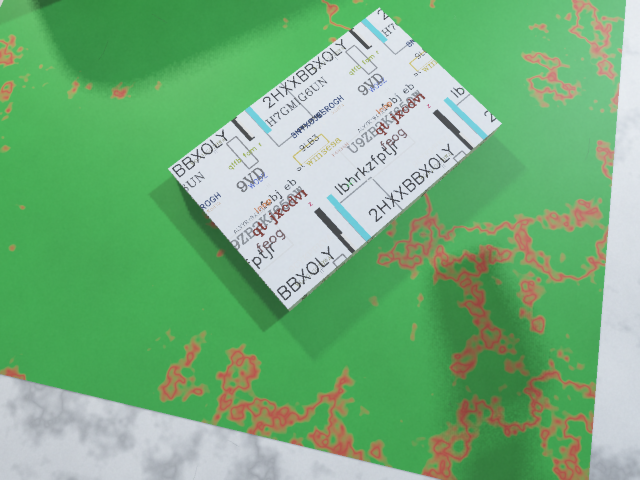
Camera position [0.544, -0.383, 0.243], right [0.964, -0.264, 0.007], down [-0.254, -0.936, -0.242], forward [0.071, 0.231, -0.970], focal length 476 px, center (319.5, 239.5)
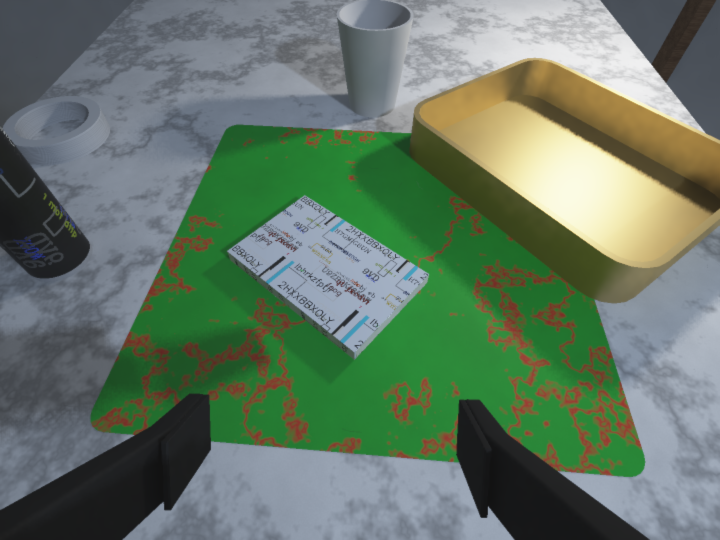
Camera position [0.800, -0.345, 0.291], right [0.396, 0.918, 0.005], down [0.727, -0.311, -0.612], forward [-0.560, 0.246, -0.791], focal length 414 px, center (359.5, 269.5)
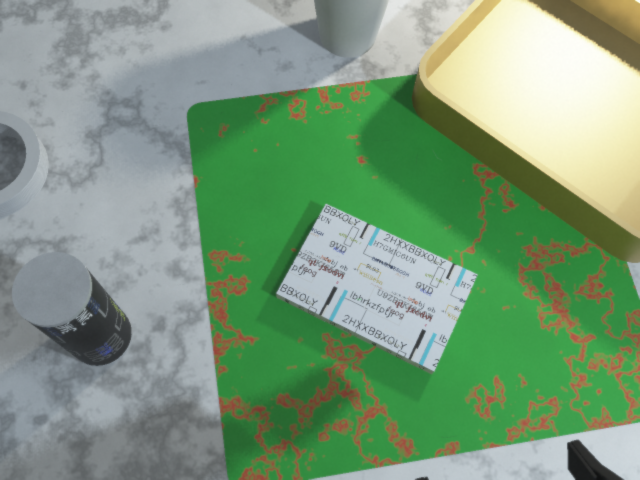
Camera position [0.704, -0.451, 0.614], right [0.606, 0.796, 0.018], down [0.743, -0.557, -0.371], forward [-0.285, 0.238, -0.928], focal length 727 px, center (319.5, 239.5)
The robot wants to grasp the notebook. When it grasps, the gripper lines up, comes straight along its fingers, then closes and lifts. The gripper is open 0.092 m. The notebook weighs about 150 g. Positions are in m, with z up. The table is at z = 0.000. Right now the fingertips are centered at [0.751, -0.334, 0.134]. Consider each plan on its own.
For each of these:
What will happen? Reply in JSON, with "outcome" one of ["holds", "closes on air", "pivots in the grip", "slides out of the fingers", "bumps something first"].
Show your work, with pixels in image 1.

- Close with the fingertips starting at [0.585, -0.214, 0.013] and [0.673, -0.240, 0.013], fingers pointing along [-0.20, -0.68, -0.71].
Open fingertips: [307, 35] and [472, 40]
Their height above the table: 0.013 m
Way in: clear.
The fingers overlap it by 0.011 m from their tips.
They meet a corner or a slope.
That's too steep for friction to hold.
Answer: {"outcome": "slides out of the fingers"}

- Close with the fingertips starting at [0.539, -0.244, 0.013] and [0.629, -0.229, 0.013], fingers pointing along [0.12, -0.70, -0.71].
Open fingertips: [238, 102] and [391, 40]
Their height above the table: 0.013 m
Way in: a finger hits the notebook at [384, 19].
Answer: {"outcome": "bumps something first"}
